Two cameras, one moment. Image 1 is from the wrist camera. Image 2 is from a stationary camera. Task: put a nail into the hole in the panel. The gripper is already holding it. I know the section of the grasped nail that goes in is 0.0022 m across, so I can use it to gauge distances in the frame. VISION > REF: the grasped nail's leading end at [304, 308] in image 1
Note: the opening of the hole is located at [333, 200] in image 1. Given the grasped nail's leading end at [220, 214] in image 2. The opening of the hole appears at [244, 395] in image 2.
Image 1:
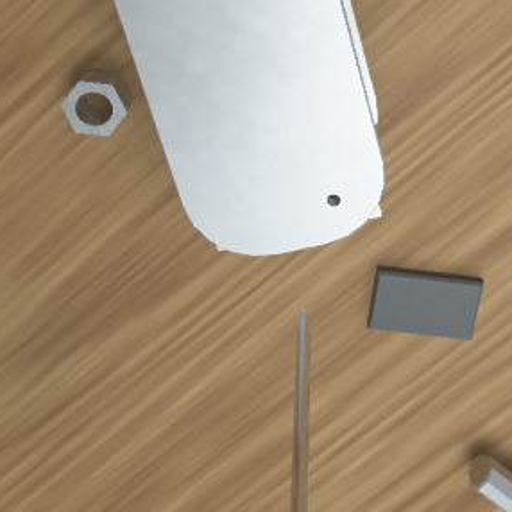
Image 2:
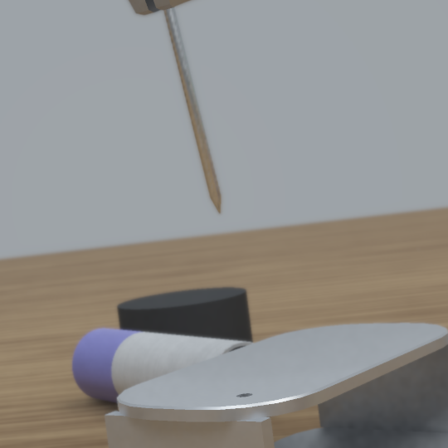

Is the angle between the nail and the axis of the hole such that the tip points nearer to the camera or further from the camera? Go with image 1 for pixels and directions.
Nearer
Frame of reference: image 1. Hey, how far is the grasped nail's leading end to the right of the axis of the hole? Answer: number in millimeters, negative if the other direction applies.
-5.2
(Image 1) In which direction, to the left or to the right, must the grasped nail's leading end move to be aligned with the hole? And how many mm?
5.2 mm right
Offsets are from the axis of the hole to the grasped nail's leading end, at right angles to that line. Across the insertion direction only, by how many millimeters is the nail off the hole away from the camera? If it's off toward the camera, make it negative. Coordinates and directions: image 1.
-4.1 mm
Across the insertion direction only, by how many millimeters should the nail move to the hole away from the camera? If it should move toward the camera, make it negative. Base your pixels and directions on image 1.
+4.1 mm
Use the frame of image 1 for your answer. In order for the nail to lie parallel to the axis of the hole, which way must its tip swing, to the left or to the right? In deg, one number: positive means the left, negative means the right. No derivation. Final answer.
0
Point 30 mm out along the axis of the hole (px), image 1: [336, 319]
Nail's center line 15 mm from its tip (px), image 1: [301, 402]
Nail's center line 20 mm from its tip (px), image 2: [193, 107]
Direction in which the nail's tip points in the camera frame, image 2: [0.25, 0.96, 0.11]
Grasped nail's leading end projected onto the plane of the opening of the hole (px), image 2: [242, 388]
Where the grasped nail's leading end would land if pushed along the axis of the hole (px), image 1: [307, 182]
